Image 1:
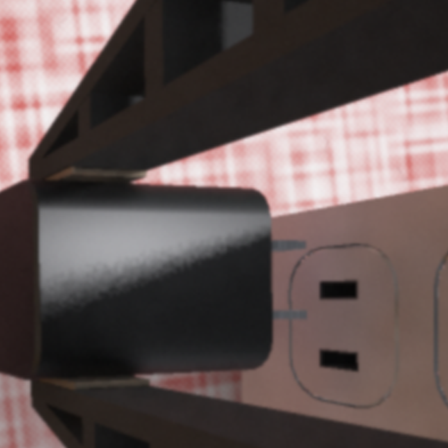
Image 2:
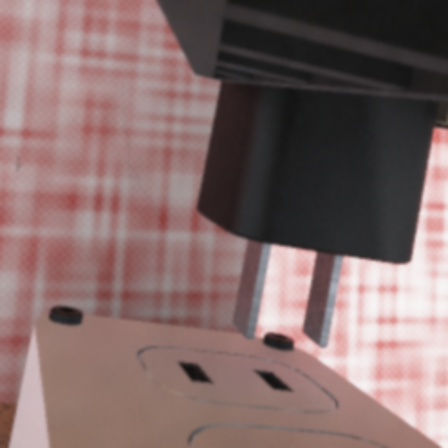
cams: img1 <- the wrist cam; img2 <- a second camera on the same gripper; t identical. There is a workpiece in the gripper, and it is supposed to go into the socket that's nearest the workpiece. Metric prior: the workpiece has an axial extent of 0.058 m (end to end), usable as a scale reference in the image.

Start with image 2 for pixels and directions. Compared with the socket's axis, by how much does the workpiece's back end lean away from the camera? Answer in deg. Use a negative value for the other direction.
-4

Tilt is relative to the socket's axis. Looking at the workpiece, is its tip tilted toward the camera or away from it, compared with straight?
away

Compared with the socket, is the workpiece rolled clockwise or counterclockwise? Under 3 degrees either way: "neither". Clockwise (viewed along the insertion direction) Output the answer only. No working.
neither

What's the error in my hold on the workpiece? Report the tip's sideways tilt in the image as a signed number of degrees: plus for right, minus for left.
-2°

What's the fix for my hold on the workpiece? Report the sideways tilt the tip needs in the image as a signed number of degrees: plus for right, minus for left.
2°

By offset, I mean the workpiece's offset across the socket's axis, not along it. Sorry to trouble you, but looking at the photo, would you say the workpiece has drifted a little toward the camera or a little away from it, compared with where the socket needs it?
away

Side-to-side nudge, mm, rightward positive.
-5.8 mm

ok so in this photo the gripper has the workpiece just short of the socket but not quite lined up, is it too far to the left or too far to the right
too far to the right

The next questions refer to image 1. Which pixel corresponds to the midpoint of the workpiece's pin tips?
[293, 280]

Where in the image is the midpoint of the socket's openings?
[338, 325]

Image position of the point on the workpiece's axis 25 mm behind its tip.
[177, 280]

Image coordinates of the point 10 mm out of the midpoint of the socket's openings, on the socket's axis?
[289, 326]

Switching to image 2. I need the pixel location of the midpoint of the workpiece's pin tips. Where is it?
[278, 337]

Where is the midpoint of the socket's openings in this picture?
[234, 376]

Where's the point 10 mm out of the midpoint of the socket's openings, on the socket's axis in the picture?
[245, 308]

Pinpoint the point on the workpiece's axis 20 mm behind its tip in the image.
[301, 213]

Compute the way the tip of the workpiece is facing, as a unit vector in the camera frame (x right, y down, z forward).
[-0.20, 0.98, -0.06]

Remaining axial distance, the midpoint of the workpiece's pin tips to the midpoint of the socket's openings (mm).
5.5 mm

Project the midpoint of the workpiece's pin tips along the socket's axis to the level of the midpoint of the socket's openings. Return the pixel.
[273, 372]

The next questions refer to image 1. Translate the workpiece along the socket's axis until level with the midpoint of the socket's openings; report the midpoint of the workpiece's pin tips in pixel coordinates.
[319, 280]

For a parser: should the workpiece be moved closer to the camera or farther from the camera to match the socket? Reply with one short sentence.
It should be moved closer to the camera.

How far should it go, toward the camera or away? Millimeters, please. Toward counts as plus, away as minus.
+3.9 mm
